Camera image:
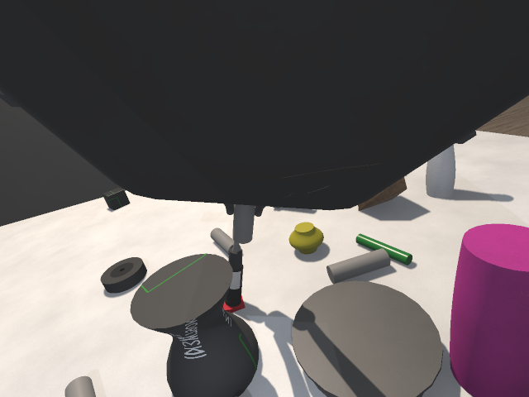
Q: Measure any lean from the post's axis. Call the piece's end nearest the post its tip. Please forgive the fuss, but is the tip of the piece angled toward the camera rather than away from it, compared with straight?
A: No
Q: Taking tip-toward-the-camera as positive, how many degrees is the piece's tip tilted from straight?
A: -9 degrees
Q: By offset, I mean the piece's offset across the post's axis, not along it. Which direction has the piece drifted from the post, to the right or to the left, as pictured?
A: It has drifted to the right.
